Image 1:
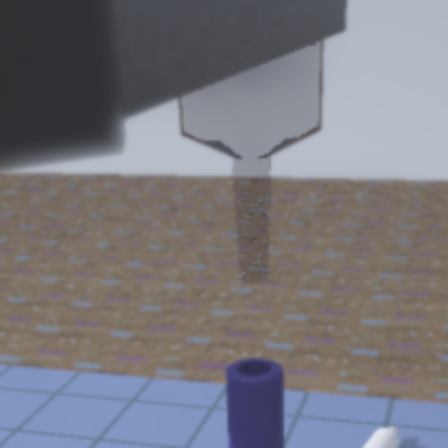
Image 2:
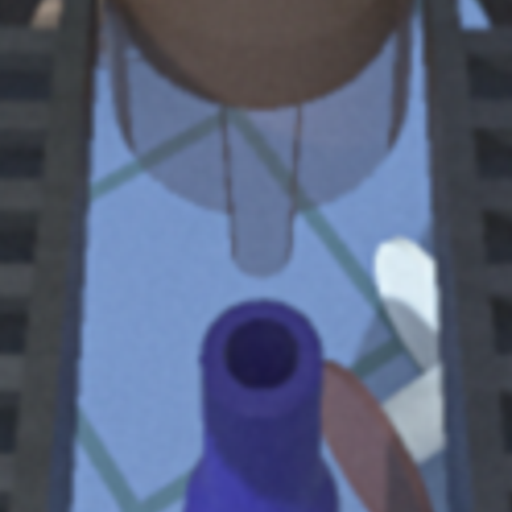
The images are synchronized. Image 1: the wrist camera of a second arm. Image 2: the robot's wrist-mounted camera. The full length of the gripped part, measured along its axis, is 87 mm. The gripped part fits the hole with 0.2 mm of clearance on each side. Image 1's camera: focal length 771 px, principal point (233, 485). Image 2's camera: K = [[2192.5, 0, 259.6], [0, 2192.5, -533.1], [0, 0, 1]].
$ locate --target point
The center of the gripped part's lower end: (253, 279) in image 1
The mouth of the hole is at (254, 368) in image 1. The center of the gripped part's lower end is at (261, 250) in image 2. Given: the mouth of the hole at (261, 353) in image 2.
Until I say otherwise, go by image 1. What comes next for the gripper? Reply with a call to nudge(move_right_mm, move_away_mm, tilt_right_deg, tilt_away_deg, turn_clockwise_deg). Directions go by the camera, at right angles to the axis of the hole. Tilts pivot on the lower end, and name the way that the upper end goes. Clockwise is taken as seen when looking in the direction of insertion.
nudge(-0.1, -0.1, 0, 0, 0)
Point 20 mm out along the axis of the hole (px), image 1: (252, 230)
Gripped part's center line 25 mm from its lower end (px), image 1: (249, 77)
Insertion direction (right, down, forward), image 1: [0.03, 0.85, 0.52]
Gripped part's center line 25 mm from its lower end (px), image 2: (260, 22)
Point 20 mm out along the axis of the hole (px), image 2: (261, 195)
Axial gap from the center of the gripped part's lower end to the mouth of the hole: 13.3 mm
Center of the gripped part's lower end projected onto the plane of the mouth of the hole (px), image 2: (261, 352)
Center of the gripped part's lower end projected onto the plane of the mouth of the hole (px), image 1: (255, 368)
